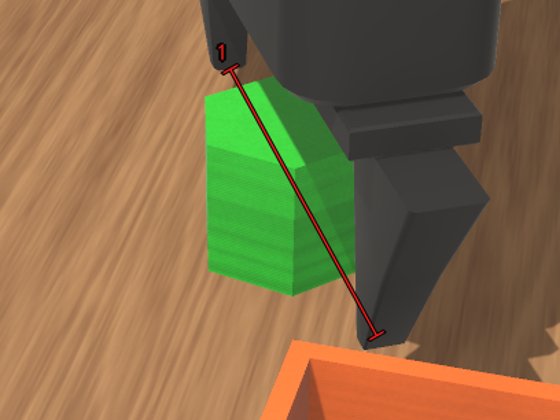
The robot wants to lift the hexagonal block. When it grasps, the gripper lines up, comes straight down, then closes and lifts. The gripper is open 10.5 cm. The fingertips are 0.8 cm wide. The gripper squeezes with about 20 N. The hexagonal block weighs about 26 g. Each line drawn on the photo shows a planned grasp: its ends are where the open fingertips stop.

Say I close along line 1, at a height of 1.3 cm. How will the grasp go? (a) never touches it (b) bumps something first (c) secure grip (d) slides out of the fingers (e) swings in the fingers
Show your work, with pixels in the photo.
Open fingertips: (230, 69) and (376, 335)
Way in: clear.
The fingers overlap it by 1.7 cm from their tips.
Width at the pads: 3.5 cm
Once gripped, the pads press on it about 10° from head-on.
Weight: about 26 g
Center of mass: (287, 182), 0.2 cm horizontally from the middle of where it's gripped
The pads can hold that.
Answer: c
